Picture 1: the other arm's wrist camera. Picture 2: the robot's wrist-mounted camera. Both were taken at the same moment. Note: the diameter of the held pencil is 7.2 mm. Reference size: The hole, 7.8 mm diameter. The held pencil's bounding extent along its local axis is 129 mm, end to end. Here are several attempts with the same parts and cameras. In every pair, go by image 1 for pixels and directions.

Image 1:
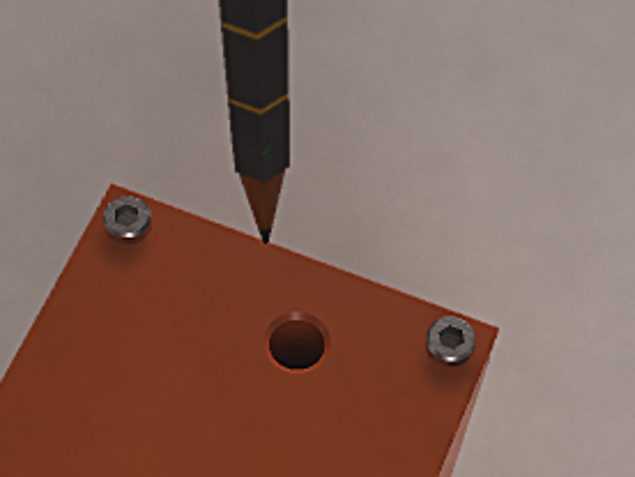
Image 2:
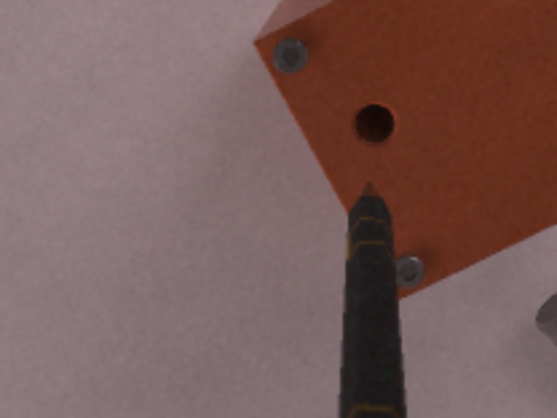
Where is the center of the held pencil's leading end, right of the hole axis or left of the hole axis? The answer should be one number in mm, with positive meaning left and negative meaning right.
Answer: 4

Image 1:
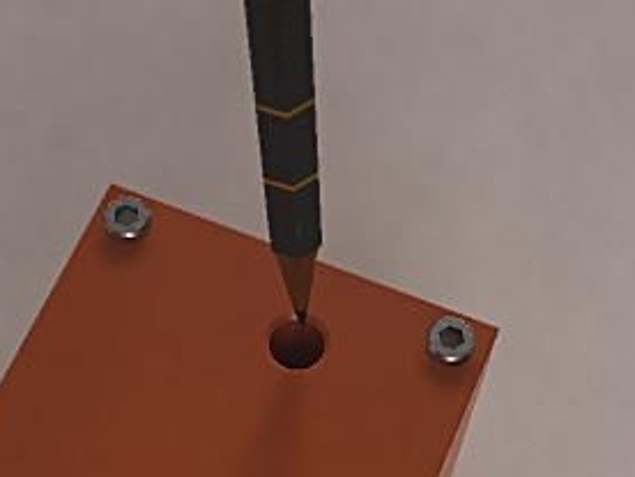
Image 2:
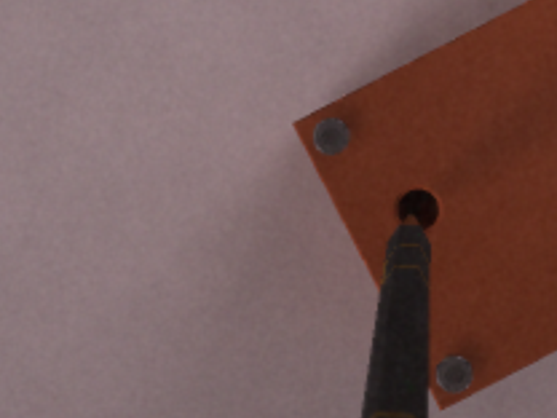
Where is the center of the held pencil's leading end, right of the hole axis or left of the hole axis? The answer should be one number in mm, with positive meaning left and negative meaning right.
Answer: -1

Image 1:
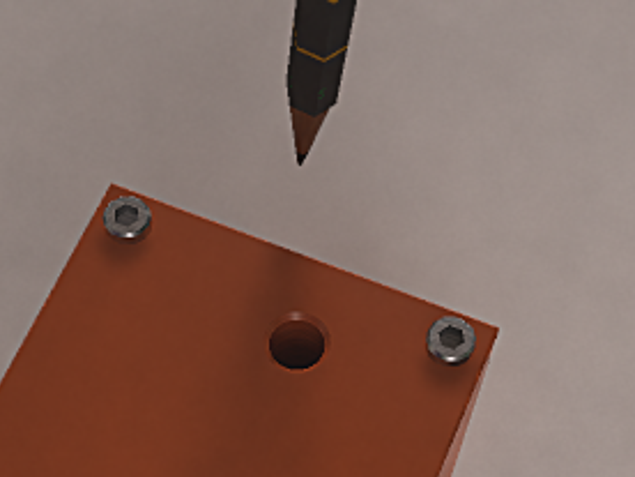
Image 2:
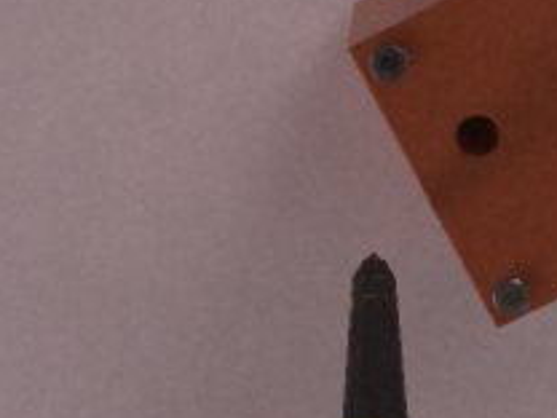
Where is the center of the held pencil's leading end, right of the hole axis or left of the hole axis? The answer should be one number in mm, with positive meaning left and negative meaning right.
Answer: -1

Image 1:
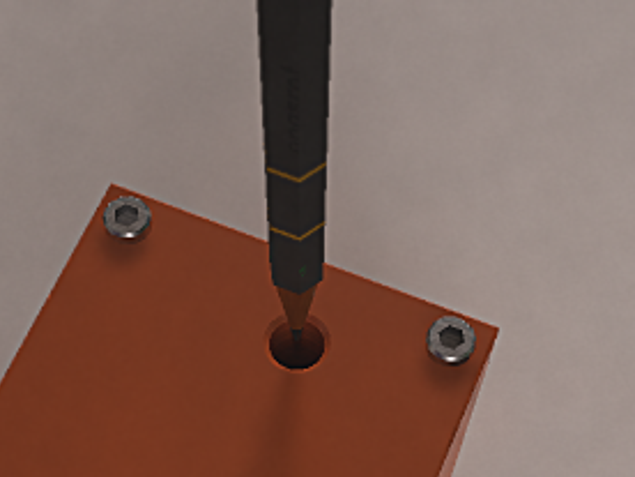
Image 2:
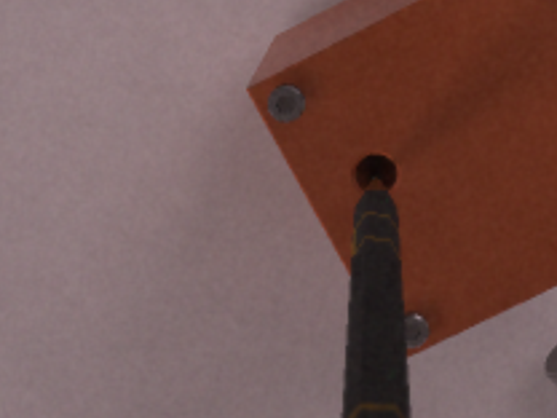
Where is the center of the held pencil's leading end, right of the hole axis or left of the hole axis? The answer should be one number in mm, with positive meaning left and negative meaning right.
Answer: 0

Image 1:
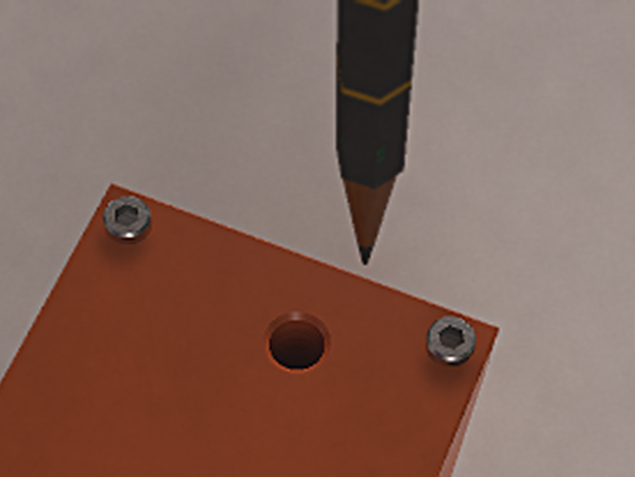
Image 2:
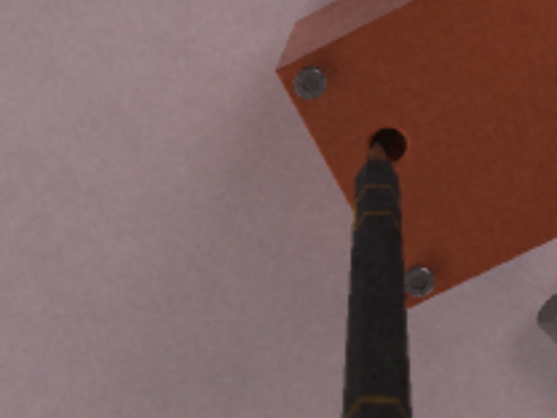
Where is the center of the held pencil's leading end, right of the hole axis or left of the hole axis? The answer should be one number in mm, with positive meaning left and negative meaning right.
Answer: -8

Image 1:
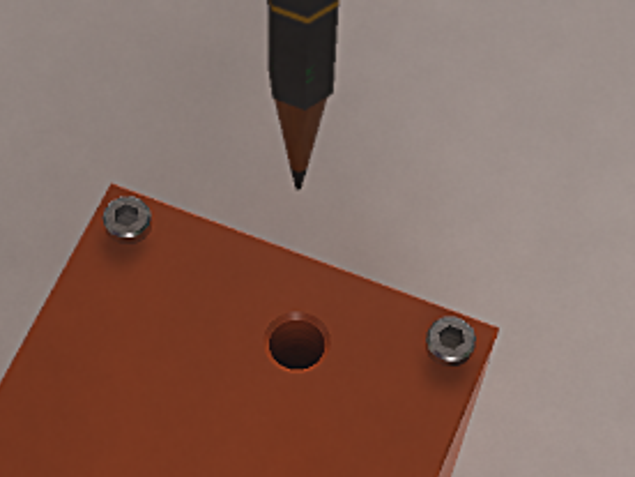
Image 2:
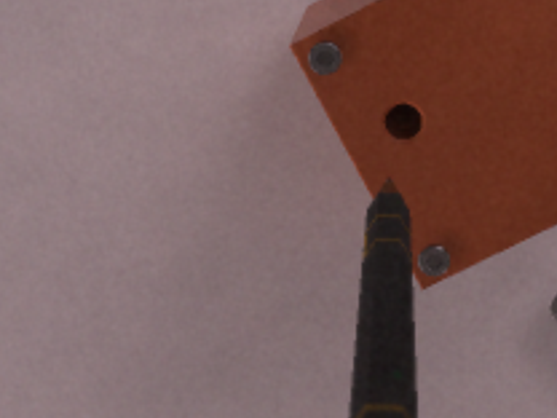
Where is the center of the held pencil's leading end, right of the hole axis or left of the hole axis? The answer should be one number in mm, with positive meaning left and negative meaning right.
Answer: 0
